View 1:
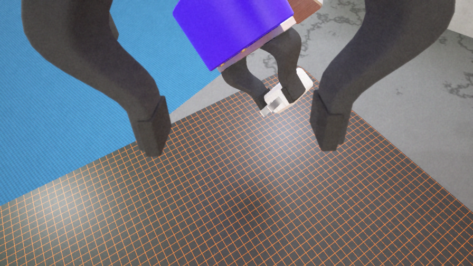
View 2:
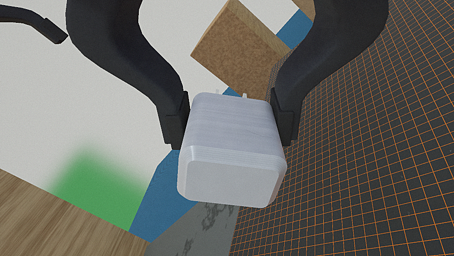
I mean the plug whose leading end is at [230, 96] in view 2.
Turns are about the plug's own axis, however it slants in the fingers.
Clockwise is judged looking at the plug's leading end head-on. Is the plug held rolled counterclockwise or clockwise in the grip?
counterclockwise
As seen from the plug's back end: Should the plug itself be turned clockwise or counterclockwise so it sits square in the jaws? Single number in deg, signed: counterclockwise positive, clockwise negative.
11
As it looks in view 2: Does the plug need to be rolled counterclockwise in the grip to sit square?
yes
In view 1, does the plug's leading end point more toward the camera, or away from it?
toward
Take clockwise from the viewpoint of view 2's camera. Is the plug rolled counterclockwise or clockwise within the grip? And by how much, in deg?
11° clockwise
